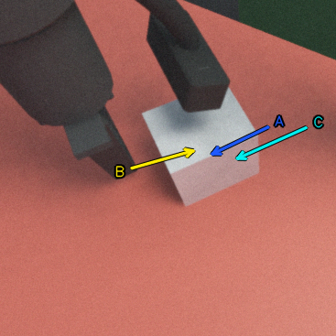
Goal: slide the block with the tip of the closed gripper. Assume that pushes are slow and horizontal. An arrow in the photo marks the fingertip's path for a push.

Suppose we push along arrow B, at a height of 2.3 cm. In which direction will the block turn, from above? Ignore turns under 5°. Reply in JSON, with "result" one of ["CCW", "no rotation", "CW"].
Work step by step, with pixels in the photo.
The push goes from [131, 168] to [192, 150].
In the photo, it goes mostly right.
The center of mass is at [204, 145].
The push's line passes through the center of mass.
Pushing right, through the center of mass, slides it with almost no turn.
Answer: {"result": "no rotation"}
